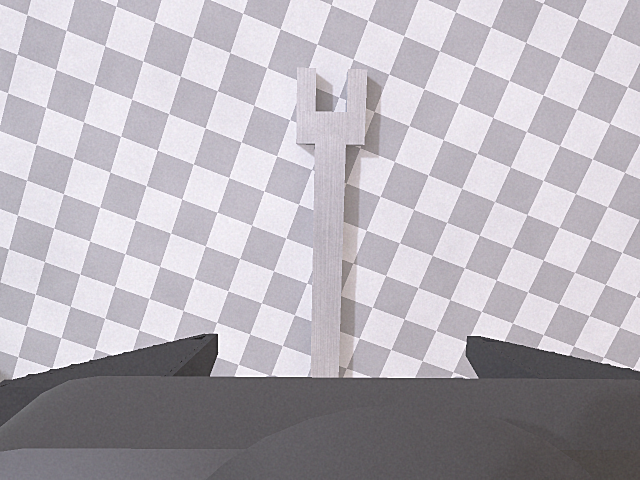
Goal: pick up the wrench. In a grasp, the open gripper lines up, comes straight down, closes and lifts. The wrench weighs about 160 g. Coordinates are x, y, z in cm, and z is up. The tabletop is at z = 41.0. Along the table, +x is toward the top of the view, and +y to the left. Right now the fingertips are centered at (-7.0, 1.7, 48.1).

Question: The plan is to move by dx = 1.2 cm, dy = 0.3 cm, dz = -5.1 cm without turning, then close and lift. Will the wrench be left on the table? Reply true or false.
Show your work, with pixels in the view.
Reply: Open fingertips: (238, 266) and (417, 268)
Their height above the table: 2.0 cm
Way in: clear.
Between the pads: nothing. They close 1.2 cm short of it.
Answer: true

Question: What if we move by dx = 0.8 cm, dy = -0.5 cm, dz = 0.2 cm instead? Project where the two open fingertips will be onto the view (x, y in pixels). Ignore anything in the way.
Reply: (230, 321) and (484, 323)

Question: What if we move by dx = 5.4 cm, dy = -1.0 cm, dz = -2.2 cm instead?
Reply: (256, 167) and (481, 171)

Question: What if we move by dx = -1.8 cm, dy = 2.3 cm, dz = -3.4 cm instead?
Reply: (181, 350) and (374, 352)
